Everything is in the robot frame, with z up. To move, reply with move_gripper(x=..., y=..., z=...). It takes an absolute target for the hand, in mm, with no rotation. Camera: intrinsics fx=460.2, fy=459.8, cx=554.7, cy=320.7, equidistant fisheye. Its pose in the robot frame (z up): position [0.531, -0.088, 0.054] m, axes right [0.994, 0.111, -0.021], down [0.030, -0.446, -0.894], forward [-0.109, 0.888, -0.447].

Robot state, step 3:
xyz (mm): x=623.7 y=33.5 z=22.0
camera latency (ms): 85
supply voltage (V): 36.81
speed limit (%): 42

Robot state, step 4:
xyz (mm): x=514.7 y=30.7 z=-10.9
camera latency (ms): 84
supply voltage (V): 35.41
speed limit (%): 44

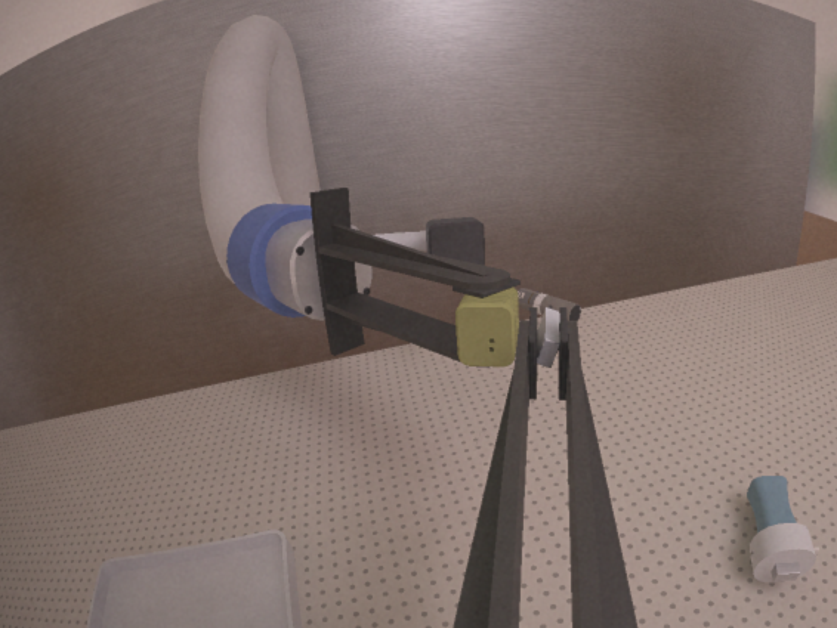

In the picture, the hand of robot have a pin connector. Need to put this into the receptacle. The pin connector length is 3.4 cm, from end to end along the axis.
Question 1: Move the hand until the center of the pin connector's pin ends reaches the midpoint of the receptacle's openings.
move_gripper(x=494.4, y=27.2, z=-23.4)
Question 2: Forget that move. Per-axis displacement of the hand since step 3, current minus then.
x=-109.0 y=-2.8 z=-32.9
